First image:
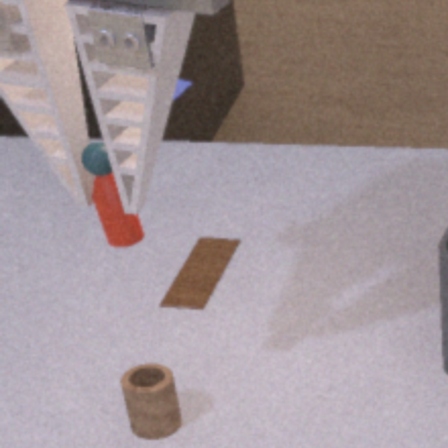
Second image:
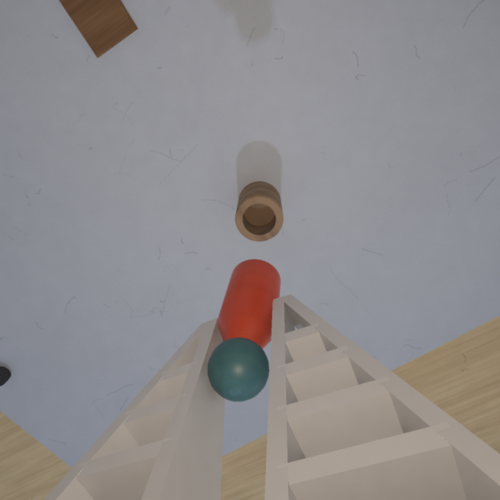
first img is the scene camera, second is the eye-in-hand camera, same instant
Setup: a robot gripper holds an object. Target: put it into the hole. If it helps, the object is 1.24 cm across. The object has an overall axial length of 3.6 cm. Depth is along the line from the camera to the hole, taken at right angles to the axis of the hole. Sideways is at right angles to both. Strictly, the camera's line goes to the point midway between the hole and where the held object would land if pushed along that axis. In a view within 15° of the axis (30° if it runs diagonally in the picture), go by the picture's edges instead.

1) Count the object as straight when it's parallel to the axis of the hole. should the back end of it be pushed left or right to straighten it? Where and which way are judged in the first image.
right

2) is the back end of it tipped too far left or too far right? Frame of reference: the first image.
left

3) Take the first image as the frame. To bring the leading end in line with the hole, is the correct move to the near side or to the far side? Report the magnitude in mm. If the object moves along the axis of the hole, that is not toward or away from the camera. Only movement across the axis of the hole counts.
3 mm to the near side
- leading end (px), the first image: (126, 239)
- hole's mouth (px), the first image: (146, 377)
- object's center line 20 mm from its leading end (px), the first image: (109, 187)
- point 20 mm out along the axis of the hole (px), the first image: (137, 332)
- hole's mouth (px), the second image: (259, 219)
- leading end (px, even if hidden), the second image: (255, 280)
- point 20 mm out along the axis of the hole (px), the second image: (258, 239)
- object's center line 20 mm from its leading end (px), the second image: (245, 331)
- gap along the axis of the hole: 57 mm
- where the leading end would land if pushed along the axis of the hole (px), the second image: (258, 209)
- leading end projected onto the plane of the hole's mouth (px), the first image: (154, 371)

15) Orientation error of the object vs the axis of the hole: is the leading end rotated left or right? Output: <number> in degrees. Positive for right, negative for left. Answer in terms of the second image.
5.0
